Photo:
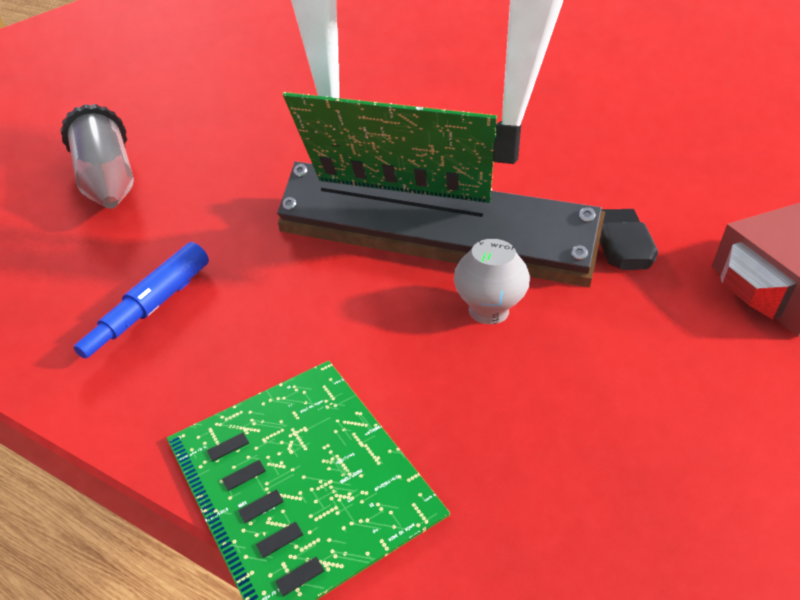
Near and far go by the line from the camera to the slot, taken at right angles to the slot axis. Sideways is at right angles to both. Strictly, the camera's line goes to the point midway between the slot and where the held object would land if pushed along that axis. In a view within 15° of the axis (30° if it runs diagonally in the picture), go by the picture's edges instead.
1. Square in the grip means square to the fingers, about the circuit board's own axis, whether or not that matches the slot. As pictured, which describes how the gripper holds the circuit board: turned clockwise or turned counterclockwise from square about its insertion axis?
It's held turned counterclockwise from square.
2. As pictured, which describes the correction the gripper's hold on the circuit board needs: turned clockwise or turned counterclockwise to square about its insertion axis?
It needs to be turned clockwise.
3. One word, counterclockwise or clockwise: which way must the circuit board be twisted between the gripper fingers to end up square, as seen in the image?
clockwise
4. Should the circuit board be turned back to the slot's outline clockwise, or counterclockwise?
clockwise
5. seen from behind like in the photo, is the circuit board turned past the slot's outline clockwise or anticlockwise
anticlockwise
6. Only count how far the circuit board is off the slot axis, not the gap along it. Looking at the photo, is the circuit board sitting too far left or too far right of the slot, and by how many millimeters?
Too far right, 3.9 mm
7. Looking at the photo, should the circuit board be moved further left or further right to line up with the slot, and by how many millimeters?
Further left, 3.9 mm
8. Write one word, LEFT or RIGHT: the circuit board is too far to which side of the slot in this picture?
RIGHT
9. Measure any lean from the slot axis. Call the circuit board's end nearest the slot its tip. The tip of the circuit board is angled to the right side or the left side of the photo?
It is angled to the left side.
